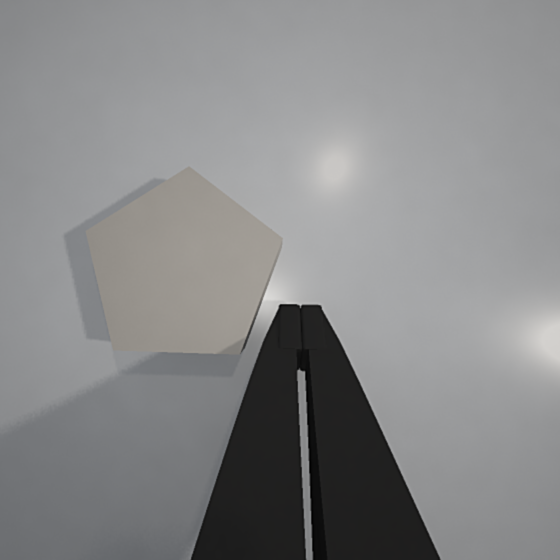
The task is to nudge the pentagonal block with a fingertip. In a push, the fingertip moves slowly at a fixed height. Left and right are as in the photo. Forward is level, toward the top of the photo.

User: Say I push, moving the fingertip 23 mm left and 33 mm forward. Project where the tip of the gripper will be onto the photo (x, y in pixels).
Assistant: (248, 244)

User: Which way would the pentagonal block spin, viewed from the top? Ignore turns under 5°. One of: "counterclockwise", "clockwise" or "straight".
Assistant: counterclockwise

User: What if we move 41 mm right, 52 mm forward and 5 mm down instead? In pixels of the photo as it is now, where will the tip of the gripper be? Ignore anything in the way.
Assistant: (381, 208)
